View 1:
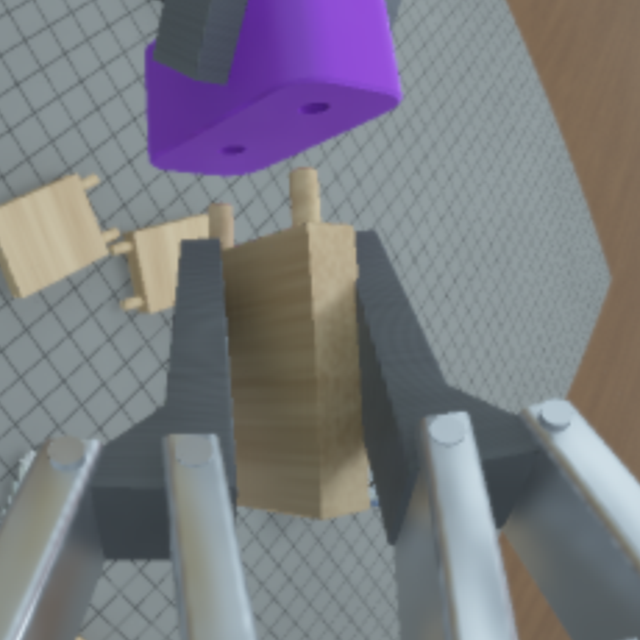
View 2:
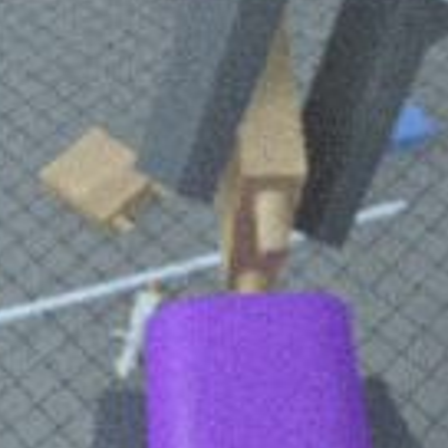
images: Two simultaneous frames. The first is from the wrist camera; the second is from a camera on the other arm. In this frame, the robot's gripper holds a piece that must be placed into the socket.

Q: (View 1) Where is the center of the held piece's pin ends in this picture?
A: (258, 188)
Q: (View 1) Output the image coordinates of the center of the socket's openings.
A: (270, 130)
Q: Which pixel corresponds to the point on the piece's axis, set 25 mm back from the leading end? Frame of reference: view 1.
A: (265, 325)
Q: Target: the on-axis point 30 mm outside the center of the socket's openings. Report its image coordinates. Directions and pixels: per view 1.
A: (285, 289)
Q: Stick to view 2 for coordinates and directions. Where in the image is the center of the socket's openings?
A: (248, 360)
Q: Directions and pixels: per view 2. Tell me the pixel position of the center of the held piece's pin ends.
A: (264, 294)
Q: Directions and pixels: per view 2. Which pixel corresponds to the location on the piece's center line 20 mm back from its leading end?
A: (256, 190)
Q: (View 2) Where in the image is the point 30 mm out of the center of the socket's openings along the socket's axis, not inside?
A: (232, 195)
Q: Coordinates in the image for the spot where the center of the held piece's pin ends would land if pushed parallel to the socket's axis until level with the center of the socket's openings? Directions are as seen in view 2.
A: (271, 360)
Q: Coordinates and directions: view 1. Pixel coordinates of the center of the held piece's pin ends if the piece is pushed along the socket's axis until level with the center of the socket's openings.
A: (252, 129)
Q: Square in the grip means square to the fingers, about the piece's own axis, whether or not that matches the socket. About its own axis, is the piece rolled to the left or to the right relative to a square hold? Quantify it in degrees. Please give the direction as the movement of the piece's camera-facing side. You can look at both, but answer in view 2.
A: 31° left
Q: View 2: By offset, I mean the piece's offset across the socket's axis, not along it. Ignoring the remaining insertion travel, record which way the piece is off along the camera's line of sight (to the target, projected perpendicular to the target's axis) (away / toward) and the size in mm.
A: Away, 1.1 mm
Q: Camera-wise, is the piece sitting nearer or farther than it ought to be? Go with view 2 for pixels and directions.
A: farther
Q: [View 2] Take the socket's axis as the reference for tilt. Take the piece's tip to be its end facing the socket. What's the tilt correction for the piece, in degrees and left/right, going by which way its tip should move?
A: 2° right
